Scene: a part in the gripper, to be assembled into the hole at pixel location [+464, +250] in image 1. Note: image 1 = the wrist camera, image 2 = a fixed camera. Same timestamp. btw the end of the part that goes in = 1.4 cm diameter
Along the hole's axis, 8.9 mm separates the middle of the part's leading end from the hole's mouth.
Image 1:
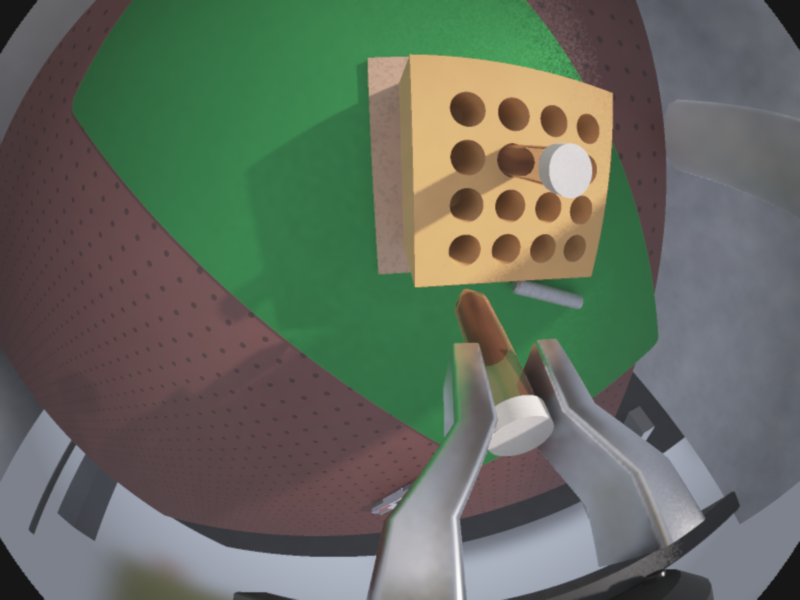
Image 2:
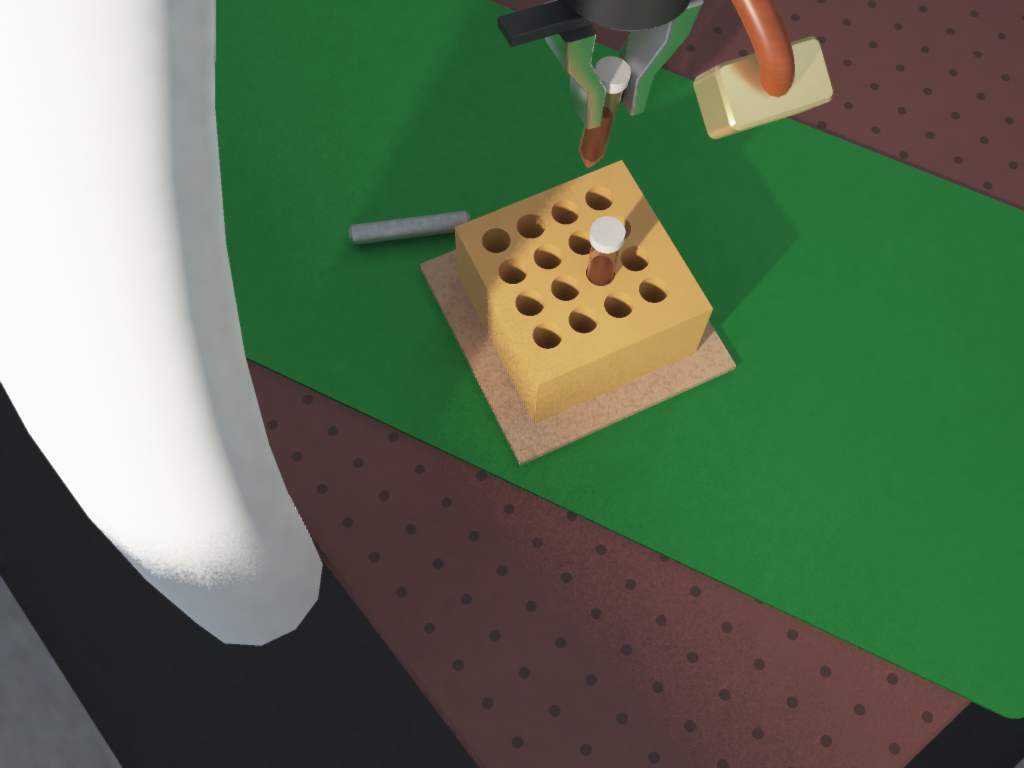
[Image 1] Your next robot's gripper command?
Tilt the part's rear end 5 deg right, pivoting on its tip. Shift the part 1 mm right and 16 mm toward the top of the picture. Then push it straight in.
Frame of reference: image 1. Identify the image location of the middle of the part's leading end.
[465, 292]
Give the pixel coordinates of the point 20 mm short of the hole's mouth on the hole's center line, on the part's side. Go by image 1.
[479, 268]
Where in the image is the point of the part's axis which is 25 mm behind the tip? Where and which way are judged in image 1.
[479, 324]
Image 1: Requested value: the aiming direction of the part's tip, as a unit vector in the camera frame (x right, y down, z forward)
[0.00, -0.47, 0.88]
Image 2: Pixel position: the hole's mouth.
[599, 198]
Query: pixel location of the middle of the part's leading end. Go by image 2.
[588, 164]
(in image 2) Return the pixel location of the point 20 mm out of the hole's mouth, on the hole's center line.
[602, 177]
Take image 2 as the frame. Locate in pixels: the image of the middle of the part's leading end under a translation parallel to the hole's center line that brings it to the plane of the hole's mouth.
[586, 174]
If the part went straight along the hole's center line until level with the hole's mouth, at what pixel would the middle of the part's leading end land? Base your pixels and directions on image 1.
[460, 283]
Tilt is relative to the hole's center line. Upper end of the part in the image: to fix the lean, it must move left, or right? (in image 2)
left
